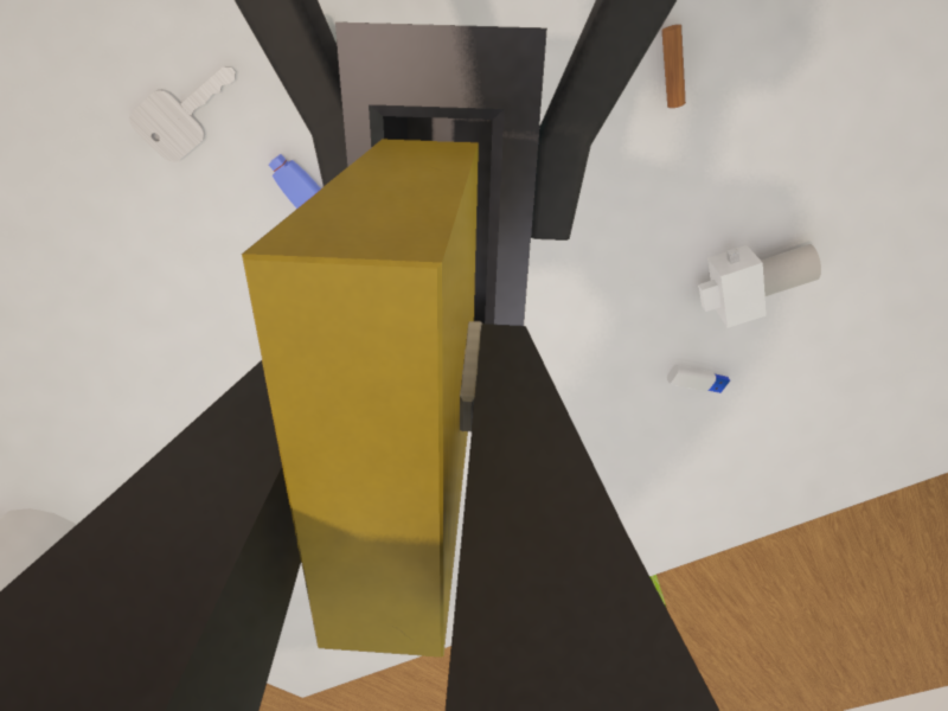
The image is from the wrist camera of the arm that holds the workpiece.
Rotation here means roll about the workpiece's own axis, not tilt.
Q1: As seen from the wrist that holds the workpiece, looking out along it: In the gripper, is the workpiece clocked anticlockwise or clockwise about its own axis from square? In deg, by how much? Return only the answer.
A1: 0°
